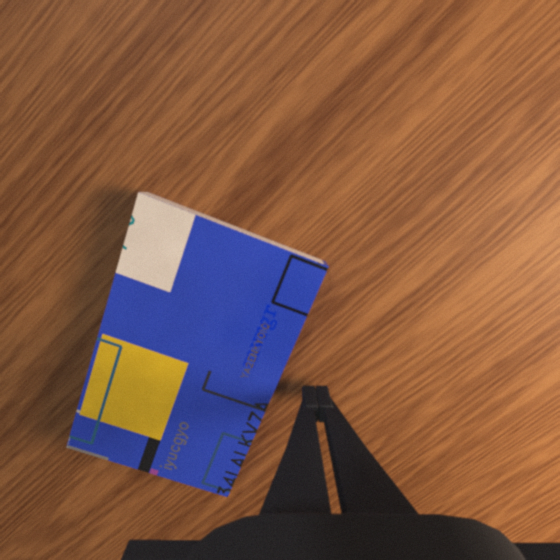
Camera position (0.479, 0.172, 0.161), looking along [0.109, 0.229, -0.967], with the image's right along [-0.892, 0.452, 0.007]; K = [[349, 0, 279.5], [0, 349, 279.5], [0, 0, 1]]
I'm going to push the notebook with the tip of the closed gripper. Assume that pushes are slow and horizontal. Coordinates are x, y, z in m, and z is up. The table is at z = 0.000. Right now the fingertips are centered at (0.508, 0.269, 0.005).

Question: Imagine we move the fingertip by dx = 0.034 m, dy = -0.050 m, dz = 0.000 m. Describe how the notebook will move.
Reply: It slides, and turns counterclockwise by about 15° (seen from above).
